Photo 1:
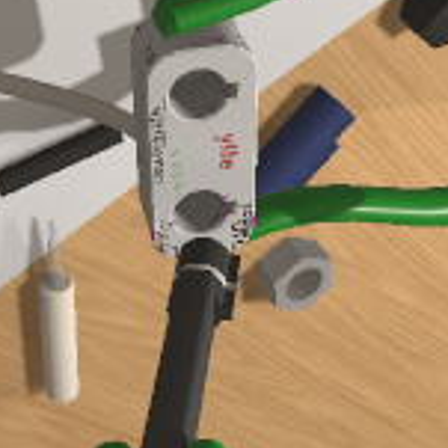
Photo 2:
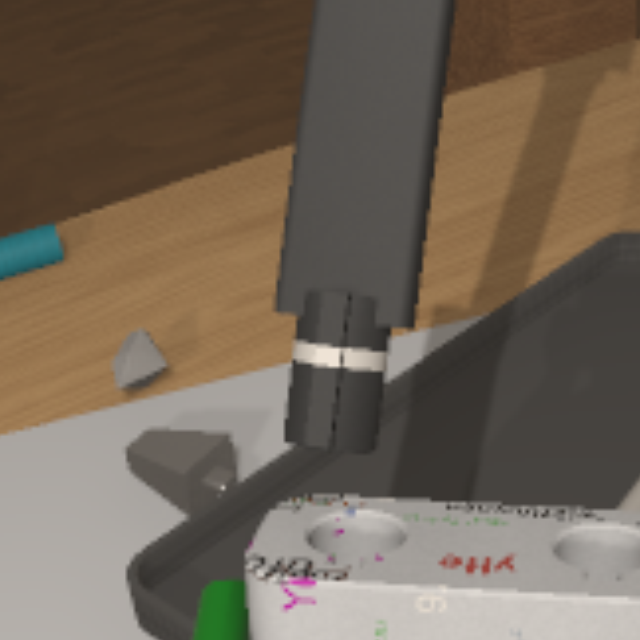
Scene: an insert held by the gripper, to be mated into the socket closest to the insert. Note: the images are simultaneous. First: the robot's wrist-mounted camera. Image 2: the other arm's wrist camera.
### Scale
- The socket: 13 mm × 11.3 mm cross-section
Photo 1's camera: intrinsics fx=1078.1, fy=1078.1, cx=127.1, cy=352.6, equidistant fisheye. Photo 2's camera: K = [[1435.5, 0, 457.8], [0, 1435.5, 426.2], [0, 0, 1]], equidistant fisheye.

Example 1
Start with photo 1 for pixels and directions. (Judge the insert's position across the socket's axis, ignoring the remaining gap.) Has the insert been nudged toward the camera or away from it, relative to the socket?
Away from it
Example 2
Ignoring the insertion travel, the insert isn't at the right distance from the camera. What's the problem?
It's too far from the camera.
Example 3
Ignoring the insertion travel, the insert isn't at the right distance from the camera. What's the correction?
Bring it closer to the camera.
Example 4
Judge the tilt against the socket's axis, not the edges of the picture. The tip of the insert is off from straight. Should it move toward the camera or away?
toward
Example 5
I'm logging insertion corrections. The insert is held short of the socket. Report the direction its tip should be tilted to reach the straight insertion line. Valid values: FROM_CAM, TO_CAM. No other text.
TO_CAM
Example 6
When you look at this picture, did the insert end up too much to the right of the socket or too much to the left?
left
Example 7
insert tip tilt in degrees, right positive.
17
